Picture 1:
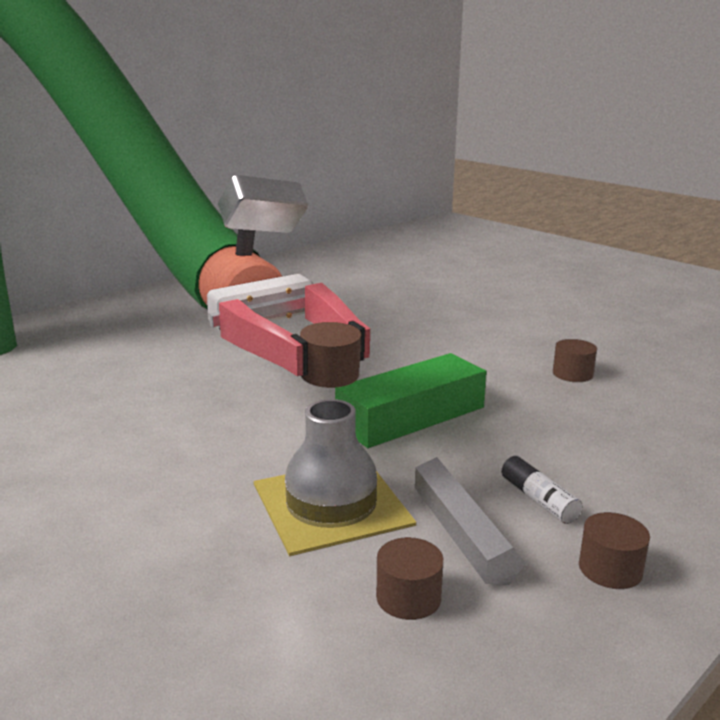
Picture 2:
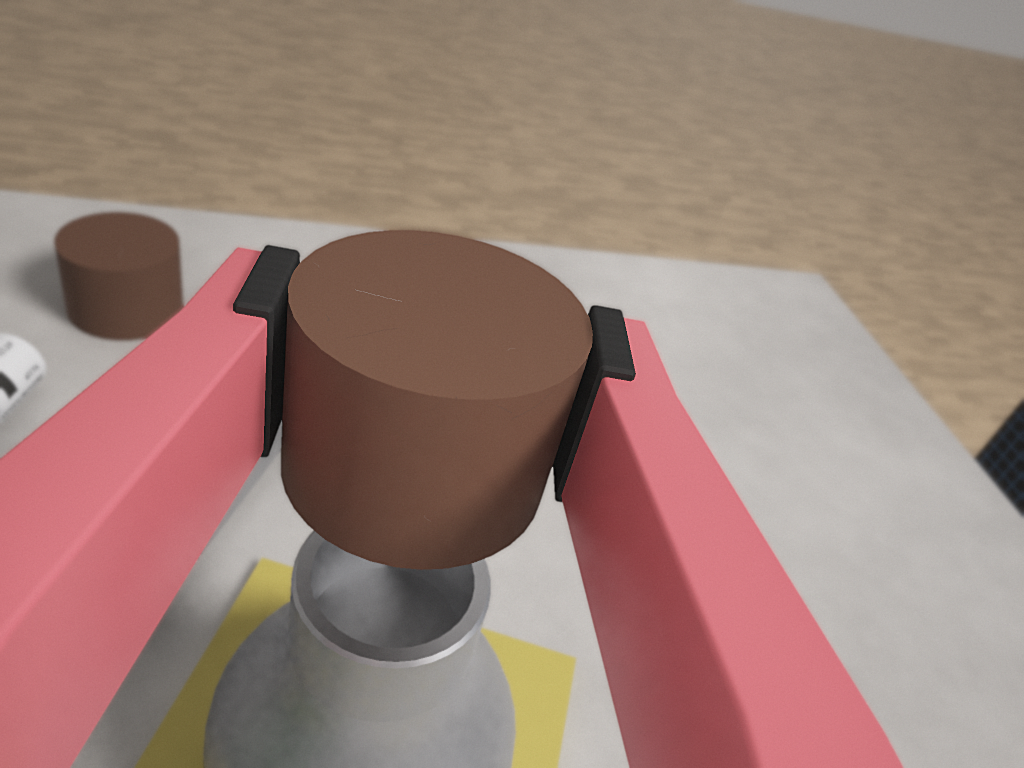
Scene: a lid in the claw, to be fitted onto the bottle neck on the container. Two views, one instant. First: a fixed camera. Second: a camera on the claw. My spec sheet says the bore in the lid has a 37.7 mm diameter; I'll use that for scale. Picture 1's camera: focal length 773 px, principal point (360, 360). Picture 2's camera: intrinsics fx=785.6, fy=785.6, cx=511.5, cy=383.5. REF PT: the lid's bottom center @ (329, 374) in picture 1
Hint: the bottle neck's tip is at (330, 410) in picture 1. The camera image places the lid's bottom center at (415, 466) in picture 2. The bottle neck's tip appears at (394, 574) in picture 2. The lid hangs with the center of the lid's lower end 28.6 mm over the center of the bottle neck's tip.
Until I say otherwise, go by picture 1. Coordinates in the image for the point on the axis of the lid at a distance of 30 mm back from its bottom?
(330, 335)
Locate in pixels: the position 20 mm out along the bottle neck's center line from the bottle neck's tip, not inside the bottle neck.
(330, 385)
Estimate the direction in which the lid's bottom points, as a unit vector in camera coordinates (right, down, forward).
[-0.03, 0.90, 0.43]
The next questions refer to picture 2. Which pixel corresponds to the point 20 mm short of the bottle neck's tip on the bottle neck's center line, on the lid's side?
(408, 502)
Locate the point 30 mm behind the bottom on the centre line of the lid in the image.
(444, 311)
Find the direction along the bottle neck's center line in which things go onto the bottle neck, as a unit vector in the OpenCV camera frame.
[-0.21, 0.76, 0.62]
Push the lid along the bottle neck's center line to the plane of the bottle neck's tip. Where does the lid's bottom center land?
(394, 574)
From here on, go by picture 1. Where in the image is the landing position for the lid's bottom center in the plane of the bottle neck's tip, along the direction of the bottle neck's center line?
(330, 410)
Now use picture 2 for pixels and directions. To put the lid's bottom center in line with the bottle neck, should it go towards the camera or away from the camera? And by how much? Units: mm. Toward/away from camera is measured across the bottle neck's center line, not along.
0.0 mm
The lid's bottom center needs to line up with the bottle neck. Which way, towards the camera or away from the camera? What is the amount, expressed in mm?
0.0 mm
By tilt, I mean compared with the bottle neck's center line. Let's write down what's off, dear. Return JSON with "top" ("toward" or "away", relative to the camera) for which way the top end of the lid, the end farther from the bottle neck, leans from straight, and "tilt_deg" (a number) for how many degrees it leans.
{"top": "away", "tilt_deg": 2}
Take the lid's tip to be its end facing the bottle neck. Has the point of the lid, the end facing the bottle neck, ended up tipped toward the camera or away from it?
Toward the camera
